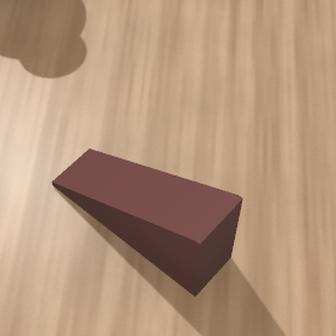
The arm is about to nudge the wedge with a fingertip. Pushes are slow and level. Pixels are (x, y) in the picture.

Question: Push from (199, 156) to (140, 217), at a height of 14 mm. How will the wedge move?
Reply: It slides, and turns counterclockwise by about 20° (seen from above).
